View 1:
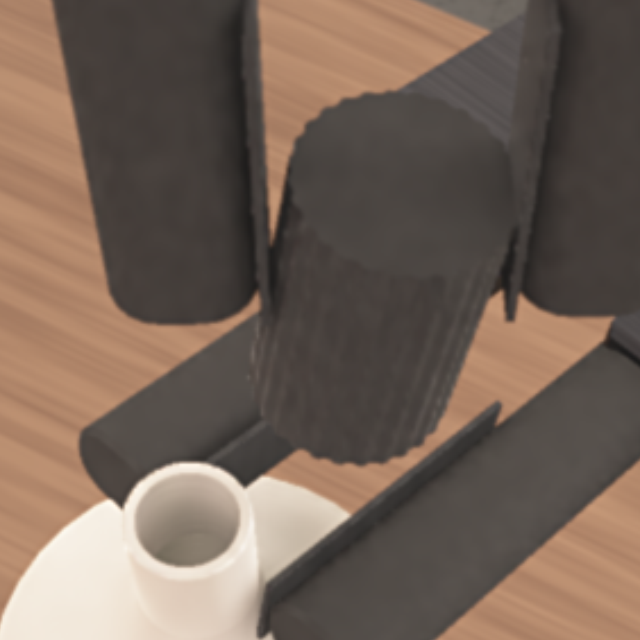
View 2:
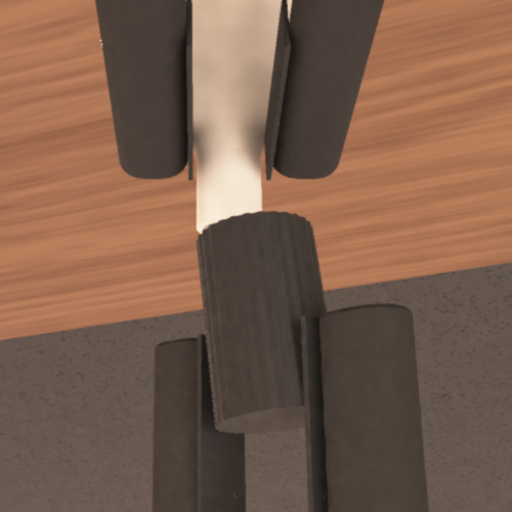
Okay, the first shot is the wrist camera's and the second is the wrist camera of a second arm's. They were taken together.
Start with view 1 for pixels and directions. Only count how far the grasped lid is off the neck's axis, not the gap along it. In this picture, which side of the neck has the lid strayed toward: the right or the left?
It has strayed toward the right.
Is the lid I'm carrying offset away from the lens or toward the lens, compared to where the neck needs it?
It's offset away from the lens.
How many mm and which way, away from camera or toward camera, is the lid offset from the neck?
9.2 mm away from the camera.
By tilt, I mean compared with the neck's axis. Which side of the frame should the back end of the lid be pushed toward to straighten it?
Left
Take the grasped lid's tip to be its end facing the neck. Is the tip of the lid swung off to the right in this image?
No.
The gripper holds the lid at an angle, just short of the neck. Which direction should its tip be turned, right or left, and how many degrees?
Right, 8 degrees
